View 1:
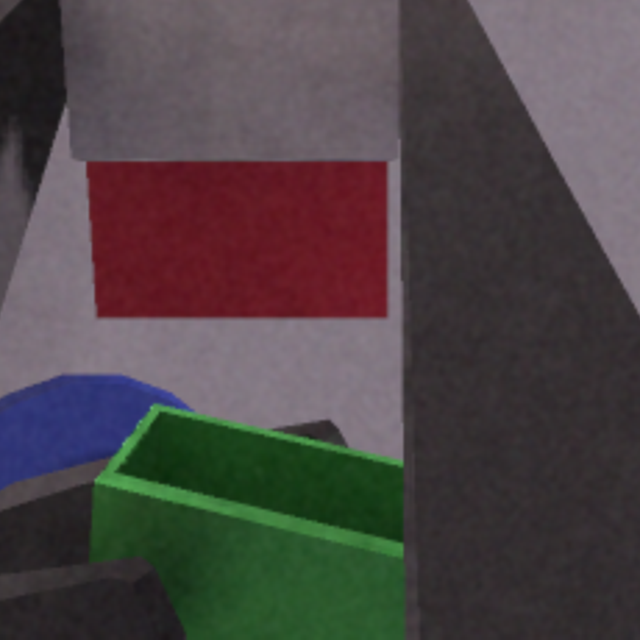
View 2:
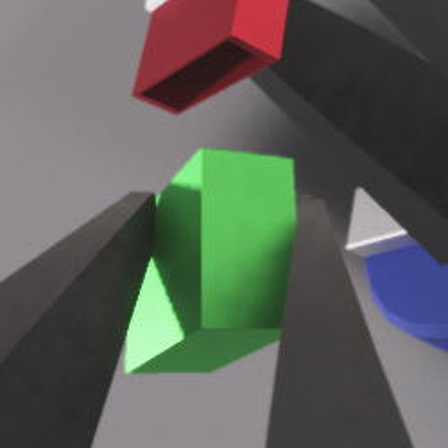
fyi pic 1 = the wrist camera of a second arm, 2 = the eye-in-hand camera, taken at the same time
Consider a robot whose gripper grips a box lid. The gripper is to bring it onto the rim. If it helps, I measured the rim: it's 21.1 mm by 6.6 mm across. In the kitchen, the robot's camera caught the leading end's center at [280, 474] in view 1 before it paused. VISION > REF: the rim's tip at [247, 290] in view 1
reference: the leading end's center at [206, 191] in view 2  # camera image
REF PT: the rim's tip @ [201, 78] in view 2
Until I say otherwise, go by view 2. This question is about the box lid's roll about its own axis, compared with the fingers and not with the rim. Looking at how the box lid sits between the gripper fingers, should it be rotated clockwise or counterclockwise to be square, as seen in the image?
Counterclockwise
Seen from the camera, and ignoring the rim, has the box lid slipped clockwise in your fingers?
Yes
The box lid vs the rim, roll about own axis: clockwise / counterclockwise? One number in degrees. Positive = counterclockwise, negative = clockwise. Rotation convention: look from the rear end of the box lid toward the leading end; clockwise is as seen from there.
14
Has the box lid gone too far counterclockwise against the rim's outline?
Yes
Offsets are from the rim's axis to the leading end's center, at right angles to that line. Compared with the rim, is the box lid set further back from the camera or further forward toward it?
Further back
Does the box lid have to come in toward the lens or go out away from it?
in
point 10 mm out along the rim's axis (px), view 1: [250, 404]
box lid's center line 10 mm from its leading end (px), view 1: [270, 601]
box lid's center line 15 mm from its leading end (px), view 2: [206, 325]
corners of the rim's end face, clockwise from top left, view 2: [131, 96], [231, 34], [279, 59], [176, 115]
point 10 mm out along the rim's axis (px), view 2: [186, 156]
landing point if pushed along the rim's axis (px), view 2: [222, 101]
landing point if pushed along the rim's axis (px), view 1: [277, 333]
